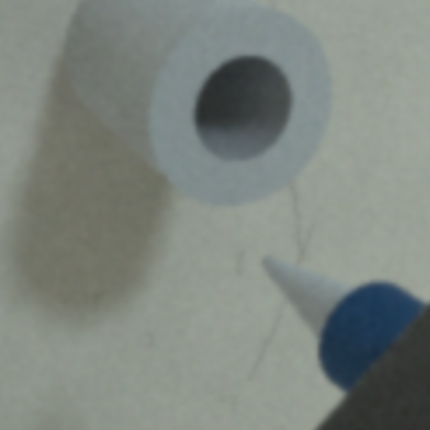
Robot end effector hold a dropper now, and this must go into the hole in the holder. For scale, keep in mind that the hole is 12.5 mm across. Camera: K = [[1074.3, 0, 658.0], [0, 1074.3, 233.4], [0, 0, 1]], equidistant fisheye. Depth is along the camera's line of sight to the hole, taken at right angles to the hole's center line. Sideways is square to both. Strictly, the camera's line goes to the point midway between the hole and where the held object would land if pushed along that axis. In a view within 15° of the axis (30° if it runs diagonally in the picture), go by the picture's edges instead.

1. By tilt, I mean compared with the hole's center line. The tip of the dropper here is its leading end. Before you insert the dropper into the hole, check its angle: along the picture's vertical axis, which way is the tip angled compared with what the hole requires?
Down
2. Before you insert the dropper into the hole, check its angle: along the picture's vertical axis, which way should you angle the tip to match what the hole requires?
Up
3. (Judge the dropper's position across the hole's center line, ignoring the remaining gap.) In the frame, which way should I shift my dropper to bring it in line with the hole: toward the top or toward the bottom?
top
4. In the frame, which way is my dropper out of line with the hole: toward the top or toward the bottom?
bottom
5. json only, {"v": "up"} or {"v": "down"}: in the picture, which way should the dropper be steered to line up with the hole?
{"v": "up"}
